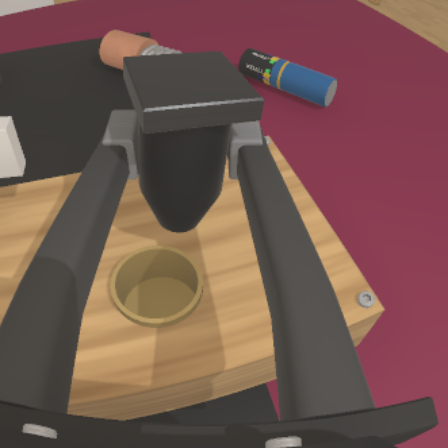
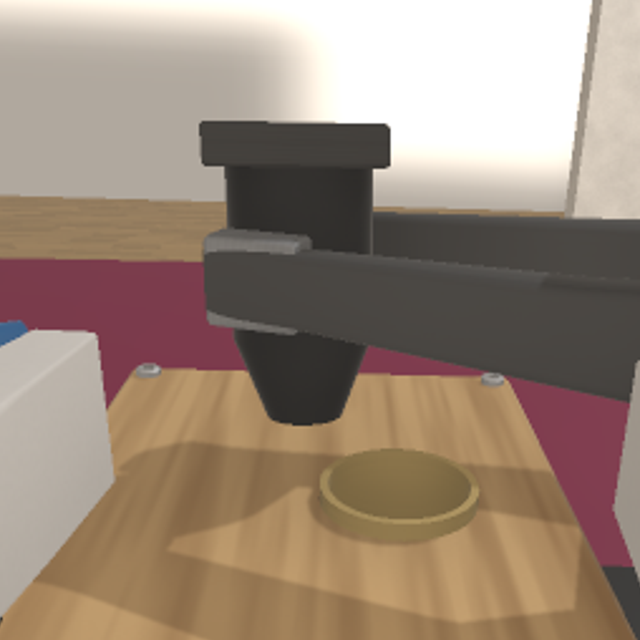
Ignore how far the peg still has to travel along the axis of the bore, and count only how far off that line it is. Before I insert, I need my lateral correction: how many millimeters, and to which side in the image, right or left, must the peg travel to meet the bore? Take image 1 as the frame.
9.8 mm, left

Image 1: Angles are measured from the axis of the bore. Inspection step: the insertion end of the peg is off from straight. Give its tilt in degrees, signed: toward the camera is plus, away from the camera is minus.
2.5°

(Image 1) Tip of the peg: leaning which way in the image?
Left

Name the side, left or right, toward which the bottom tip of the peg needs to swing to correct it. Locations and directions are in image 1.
right

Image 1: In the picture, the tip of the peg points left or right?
left

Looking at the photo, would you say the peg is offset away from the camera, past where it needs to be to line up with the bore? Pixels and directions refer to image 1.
Yes

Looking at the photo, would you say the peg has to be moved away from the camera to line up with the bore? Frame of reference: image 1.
No

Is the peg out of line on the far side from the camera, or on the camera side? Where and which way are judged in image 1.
On the far side from the camera, 20.0 mm.
